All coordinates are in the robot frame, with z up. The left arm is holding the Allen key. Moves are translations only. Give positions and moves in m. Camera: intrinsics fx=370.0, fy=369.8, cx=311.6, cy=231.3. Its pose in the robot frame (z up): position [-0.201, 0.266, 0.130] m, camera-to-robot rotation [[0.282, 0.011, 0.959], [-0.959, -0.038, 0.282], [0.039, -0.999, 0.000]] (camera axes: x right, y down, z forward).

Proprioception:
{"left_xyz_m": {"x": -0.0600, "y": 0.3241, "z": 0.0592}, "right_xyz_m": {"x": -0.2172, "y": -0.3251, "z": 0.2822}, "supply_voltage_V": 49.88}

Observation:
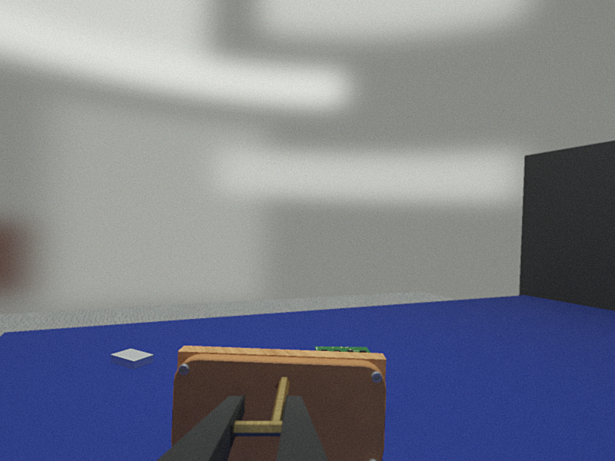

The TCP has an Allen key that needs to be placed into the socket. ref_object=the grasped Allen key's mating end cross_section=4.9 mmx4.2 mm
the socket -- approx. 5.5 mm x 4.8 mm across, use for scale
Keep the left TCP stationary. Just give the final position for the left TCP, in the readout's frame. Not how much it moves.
{"x": -0.0600, "y": 0.3241, "z": 0.0592}
